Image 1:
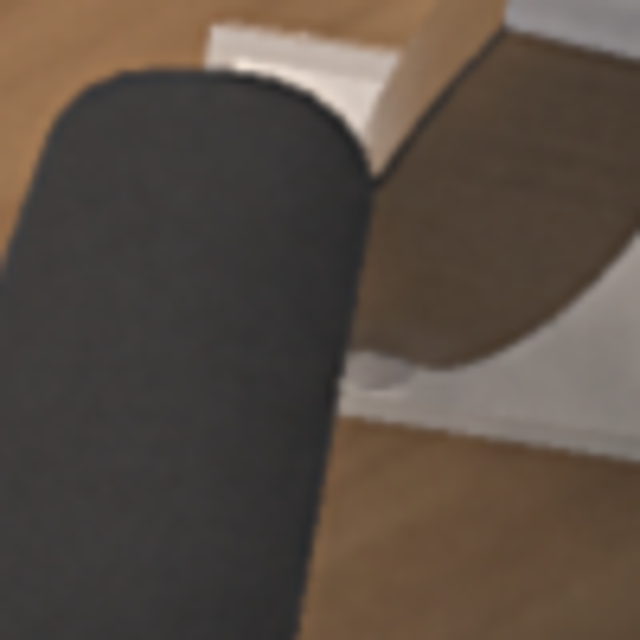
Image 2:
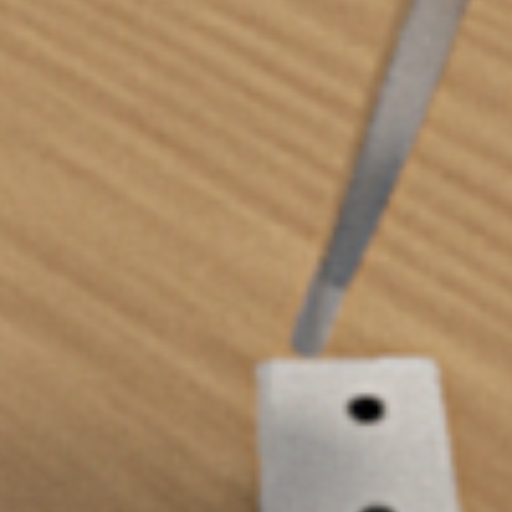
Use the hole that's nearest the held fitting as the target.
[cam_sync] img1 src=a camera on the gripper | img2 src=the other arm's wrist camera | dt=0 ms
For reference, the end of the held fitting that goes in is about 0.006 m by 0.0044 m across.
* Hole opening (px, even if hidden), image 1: (383, 211)
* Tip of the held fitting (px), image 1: (370, 352)
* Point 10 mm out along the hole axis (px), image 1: (379, 226)
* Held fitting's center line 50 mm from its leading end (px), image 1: (481, 197)
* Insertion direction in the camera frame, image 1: [-0.02, -0.03, 1.00]
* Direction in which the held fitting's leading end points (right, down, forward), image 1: [-0.14, 0.23, 0.96]
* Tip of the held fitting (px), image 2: (306, 344)
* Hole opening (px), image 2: (366, 409)
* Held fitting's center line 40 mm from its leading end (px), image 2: (410, 62)
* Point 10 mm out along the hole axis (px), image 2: (367, 341)
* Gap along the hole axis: 10 mm
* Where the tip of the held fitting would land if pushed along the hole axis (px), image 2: (306, 413)
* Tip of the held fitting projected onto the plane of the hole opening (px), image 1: (375, 329)
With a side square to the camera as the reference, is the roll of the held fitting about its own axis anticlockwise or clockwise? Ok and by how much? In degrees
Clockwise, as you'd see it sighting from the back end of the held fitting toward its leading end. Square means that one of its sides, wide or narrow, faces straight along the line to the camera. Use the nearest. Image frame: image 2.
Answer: Hard to tell from this view: somewhere between 17° clockwise and 26° anticlockwise. A closer look or another angle would help.
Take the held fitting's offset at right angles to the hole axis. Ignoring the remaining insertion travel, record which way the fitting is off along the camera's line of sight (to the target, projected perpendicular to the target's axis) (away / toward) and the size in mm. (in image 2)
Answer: Toward, 1 mm
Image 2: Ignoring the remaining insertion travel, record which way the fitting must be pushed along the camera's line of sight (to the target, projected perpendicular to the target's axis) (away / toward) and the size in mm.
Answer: Away, 1 mm
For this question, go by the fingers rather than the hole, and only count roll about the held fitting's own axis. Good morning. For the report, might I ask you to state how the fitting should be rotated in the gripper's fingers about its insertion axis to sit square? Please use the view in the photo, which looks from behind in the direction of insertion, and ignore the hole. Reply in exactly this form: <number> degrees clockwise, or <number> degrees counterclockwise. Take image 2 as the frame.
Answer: 10 degrees counterclockwise
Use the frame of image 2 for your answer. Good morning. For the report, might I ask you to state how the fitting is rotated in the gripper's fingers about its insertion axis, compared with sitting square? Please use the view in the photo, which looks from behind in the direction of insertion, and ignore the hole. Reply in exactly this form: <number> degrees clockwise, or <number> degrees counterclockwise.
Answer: 10 degrees clockwise
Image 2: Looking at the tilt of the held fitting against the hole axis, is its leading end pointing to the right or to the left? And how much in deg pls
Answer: Left, 16°
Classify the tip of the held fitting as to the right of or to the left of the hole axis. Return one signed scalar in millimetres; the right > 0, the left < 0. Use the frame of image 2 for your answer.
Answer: -7
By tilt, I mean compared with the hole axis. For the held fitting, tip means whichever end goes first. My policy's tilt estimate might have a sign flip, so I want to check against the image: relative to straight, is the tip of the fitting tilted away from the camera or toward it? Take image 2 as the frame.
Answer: The tip is tilted away from the camera.
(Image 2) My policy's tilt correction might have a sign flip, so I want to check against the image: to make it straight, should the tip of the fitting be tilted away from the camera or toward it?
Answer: The tip should be tilted toward the camera.
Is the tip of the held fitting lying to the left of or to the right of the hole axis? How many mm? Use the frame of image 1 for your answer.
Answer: Left, 1 mm
